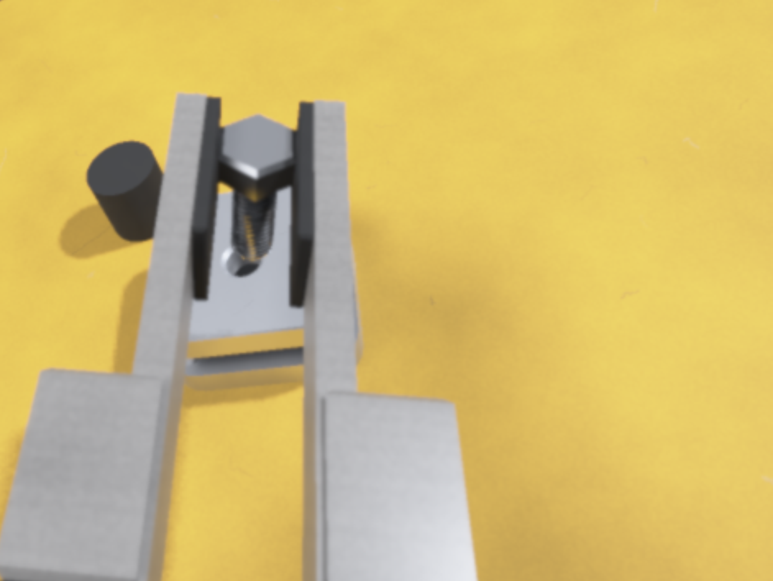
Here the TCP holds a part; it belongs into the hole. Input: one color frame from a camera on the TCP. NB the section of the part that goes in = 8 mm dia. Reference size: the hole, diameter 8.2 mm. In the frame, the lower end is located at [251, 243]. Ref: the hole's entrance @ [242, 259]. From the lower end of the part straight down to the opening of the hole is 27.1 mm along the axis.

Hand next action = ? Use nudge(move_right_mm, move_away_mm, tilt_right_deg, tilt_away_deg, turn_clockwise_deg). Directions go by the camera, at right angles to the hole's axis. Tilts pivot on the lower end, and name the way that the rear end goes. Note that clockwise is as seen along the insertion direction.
nudge(-3.1, 19.2, -15, 7, 0)

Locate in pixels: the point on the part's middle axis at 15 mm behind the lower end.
[254, 192]

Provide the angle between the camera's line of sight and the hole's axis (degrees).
39°

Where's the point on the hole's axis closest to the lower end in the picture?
[208, 182]

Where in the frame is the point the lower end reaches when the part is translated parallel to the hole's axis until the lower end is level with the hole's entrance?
[283, 320]

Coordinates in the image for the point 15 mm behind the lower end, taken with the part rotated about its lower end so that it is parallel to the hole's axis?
[230, 192]
